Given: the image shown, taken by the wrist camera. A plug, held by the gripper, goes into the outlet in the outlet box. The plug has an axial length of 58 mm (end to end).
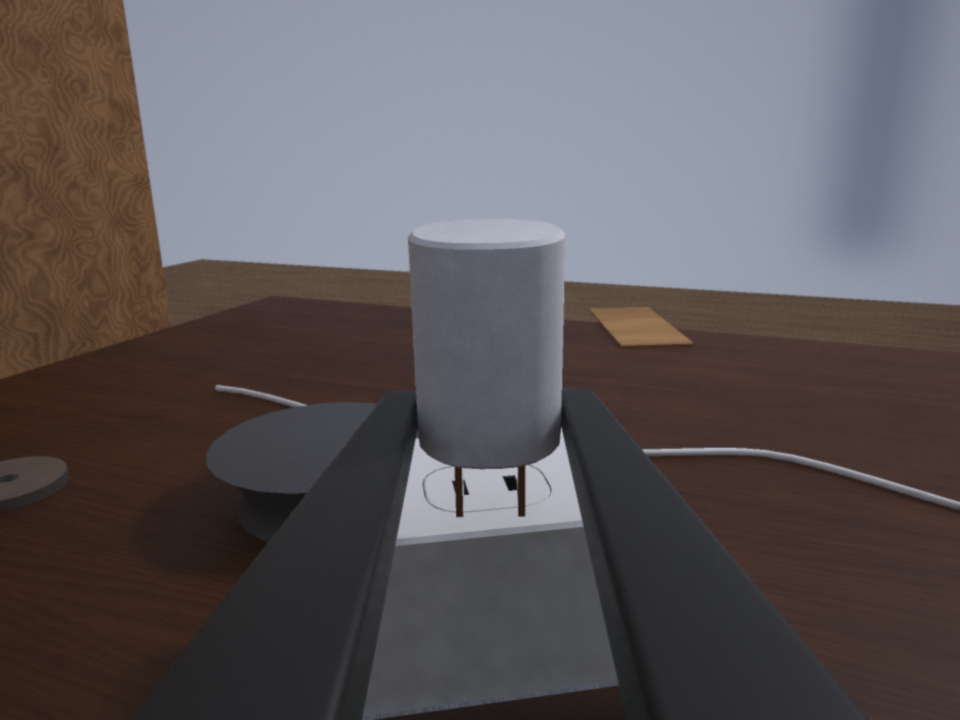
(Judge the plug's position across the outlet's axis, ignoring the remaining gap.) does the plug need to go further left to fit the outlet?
yes

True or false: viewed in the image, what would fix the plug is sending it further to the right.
False

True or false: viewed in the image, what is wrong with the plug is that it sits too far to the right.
True

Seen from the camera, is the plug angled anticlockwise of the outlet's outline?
No

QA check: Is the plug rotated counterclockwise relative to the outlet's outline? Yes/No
No

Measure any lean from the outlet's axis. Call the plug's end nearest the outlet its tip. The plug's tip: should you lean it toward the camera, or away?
toward

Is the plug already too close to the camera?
Yes

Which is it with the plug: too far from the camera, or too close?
Too close to the camera, 23.5 mm.
